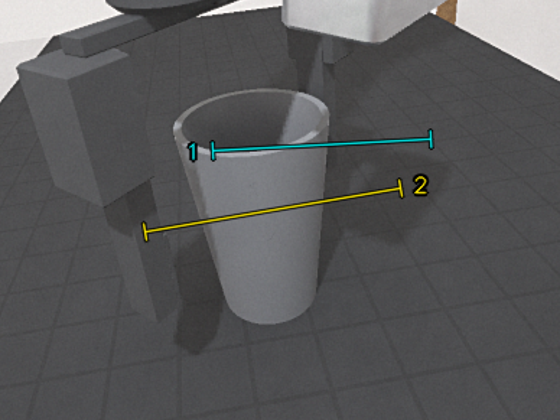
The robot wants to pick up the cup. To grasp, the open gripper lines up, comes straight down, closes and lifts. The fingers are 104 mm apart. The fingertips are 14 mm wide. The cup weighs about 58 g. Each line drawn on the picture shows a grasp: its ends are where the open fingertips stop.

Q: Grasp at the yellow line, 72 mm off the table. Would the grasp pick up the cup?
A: No.
